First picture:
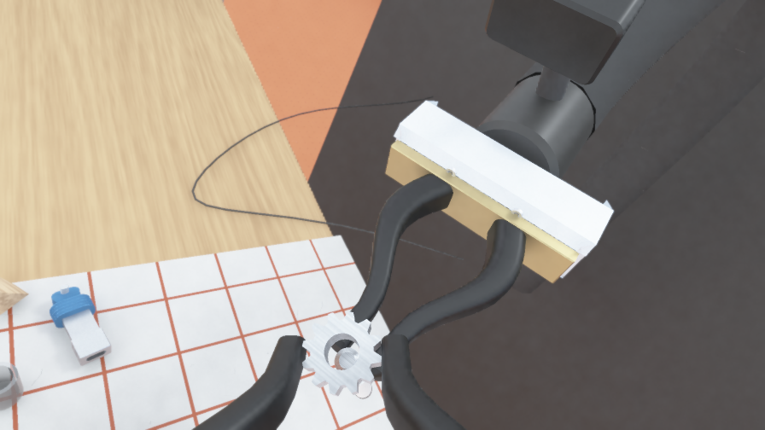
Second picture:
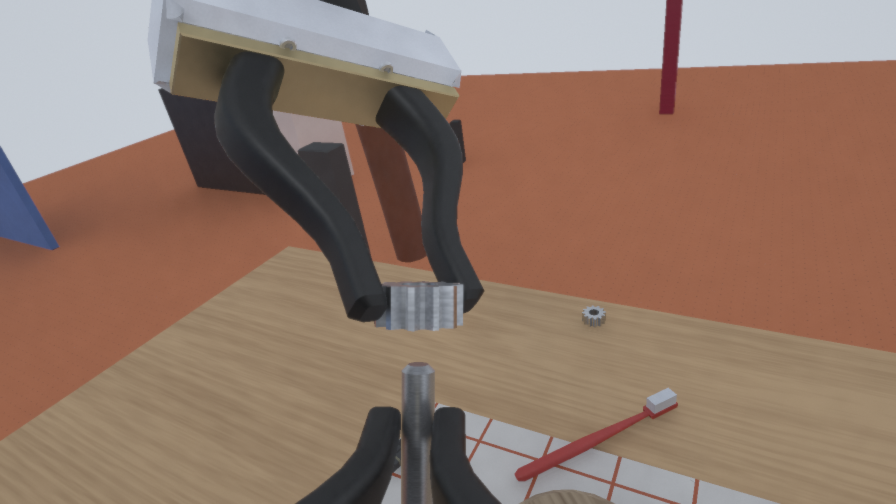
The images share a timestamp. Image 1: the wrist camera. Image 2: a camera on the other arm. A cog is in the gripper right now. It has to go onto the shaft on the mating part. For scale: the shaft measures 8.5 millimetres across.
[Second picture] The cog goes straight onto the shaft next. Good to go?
Yes. It's lined up and straight, so push it straight on.
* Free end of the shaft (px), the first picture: (347, 360)
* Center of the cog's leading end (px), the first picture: (344, 356)
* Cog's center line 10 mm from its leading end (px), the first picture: (341, 351)
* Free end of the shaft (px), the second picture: (418, 364)
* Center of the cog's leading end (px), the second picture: (418, 324)
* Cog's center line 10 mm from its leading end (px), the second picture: (418, 284)
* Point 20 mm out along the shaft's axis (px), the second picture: (418, 285)
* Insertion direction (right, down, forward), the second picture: [0.00, 1.00, 0.01]
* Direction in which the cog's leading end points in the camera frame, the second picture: [0.00, 1.00, 0.01]
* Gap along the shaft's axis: 10.1 mm
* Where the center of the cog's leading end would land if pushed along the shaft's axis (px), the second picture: (418, 364)
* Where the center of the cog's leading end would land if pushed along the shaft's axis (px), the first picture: (347, 360)
